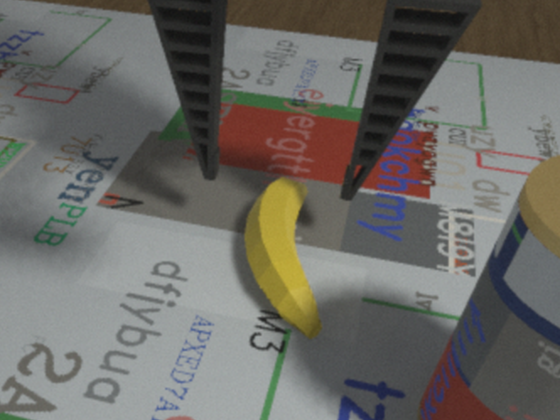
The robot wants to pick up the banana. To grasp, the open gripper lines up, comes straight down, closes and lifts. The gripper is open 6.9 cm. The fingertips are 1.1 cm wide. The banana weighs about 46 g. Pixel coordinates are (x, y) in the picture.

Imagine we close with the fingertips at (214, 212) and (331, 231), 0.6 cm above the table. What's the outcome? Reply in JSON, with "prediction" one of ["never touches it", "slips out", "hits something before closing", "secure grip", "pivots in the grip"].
{"prediction": "secure grip"}
